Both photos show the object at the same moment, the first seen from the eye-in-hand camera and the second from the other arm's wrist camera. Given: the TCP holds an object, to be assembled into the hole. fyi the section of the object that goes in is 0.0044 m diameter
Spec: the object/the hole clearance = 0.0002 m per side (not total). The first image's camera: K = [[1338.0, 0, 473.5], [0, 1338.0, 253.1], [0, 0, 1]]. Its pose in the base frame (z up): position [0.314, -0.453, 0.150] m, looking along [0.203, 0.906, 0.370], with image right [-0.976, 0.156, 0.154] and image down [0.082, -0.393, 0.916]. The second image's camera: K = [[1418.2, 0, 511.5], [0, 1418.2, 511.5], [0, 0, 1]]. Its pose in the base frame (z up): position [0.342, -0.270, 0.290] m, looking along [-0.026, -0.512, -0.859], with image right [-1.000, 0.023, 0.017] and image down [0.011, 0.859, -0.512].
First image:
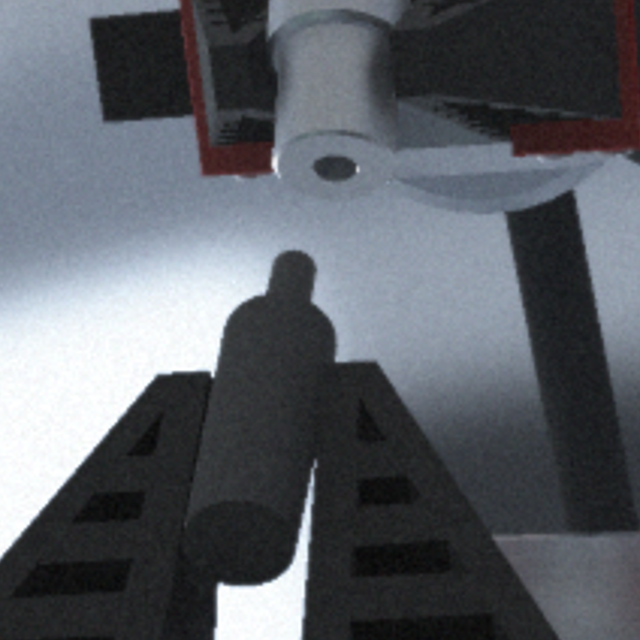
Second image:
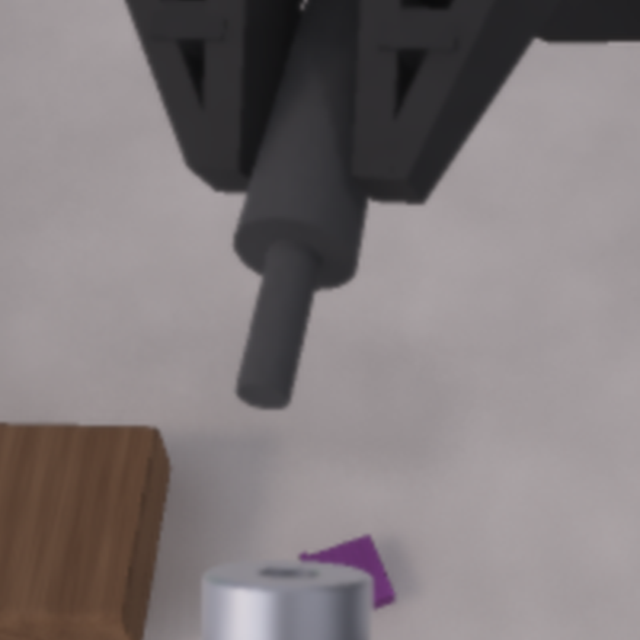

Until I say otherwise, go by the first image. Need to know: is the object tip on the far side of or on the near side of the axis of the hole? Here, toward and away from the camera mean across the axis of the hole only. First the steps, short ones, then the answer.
The first image: tip at [294, 268], hole at [335, 168]
The second image: tip at [262, 397], hole at [288, 572]
Let g be the gap along the axis, d the offset away from the first image's camera, and s the offset to the right in the first image
s ≈ -3.8 mm
In the first image it looks 10.0 mm out along the axis: 0.83 g + 0.56 d + 0.01 s = 10.0
In the second image it looks 13.8 mm out along the axis: 0.99 g - 0.14 d - 0.07 s = 13.8
Solving: g = 13.4 mm, d = -1.9 mm
So: near side
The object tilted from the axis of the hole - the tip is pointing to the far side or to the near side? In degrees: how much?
30° to the far side
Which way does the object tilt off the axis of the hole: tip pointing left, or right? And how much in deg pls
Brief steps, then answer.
Tip at [294, 268]
30 mm back along its center line: [257, 455]
If it were straight, that would be at [280, 563]
The difference has a component of 23.9 px left
At about 12.04 px/mm, that's 23.9 / 12.04 = 2.0 mm
Its rear end leans asin(2.0 / 30) = 4° that way, so its tip points right
So: 4° right
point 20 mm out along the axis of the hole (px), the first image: [330, 337]
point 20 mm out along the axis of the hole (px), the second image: [297, 314]
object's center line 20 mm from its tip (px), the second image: [310, 190]
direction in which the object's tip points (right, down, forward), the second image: [-0.13, 0.91, -0.40]
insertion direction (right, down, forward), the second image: [-0.05, 0.99, 0.11]
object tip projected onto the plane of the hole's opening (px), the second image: [257, 565]
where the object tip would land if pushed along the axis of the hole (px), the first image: [299, 156]
